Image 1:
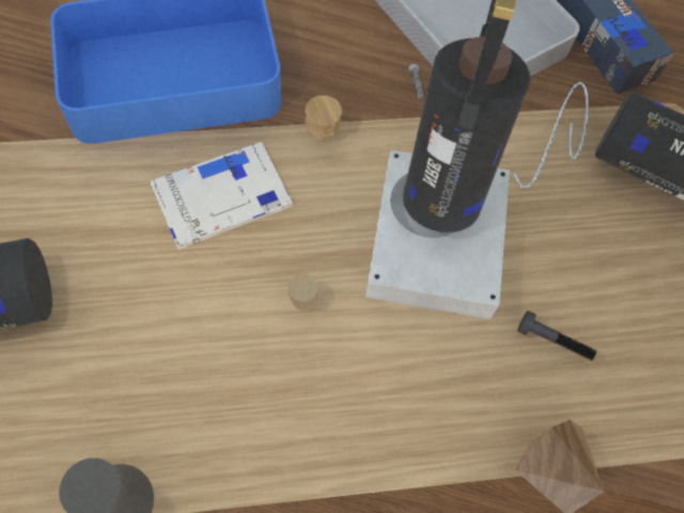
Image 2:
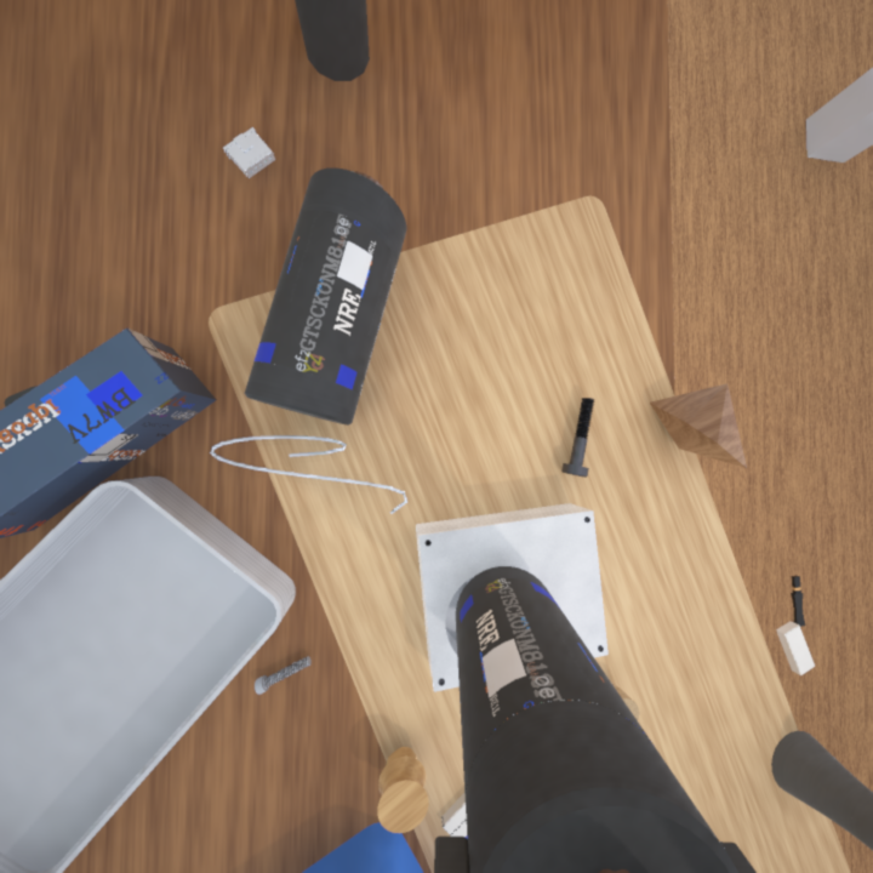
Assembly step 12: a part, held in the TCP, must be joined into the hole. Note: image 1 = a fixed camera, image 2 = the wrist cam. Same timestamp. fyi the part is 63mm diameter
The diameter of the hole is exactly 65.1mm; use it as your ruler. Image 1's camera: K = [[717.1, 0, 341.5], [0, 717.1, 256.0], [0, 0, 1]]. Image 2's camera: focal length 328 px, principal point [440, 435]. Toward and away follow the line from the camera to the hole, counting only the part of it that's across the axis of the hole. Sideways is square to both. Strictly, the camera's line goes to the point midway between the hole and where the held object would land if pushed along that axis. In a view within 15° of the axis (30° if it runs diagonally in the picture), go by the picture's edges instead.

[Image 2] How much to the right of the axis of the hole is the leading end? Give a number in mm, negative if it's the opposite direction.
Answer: 7.8
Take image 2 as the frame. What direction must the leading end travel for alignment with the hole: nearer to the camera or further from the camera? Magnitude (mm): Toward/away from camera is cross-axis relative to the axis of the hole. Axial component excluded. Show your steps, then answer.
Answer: Image 2: leading end at [504, 614], hole at [493, 619]
Image 1: leading end at [441, 202], hole at [430, 202]
Let g be the gap along the axis, d the offset away from image 2's camera, and s the offset to the right in image 2
s ≈ 7.8 mm
In image 2 it looks 0.9 mm out along the axis: 0.53 g + 0.85 d - 0.02 s = 0.9
In image 1 it looks 2.5 mm out along the axis: 0.53 g - 0.49 d - 0.7 s = 2.5
Solving: g = 10.3 mm, d = -5.2 mm
Final answer: 5.2 mm further
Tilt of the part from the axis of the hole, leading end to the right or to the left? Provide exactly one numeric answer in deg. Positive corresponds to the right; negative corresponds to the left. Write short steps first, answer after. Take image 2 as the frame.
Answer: Leading end at [504, 614]
50 mm back along its center line: [523, 669]
If it were straight, that would be at [539, 666]
The difference has a component of 15.3 px to the left
At about 2.09 px/mm, that's 15.3 / 2.09 = 7.3 mm
Its back end leans asin(7.3 / 50) = 8° that way, so its leading end points to the right
Final answer: 8
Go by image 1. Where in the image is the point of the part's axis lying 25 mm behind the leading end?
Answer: [447, 181]
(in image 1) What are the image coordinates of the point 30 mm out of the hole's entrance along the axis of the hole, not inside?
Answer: [436, 182]
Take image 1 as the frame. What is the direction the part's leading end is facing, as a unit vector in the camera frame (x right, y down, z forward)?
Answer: [-0.08, 0.57, 0.82]
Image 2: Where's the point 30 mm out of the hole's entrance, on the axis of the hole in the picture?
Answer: [509, 647]
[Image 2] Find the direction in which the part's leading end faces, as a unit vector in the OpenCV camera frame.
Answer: [0.02, 0.01, 1.00]
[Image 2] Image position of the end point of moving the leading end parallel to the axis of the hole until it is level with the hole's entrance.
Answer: [499, 606]
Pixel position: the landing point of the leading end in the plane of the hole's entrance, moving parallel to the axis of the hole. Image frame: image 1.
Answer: [439, 209]
